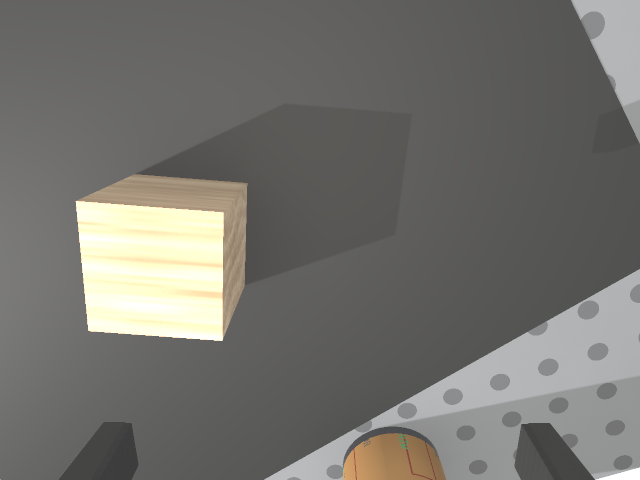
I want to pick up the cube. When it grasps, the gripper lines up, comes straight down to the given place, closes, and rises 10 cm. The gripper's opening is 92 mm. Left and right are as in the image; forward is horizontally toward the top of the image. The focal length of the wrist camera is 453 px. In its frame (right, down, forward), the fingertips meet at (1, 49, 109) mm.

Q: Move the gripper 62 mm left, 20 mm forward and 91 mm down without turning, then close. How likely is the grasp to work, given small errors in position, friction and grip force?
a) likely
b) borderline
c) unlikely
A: a

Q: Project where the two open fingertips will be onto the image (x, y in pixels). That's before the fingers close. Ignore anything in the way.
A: (67, 242) and (286, 241)

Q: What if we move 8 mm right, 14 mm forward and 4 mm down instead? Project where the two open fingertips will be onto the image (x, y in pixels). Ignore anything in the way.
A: (168, 383) and (552, 384)
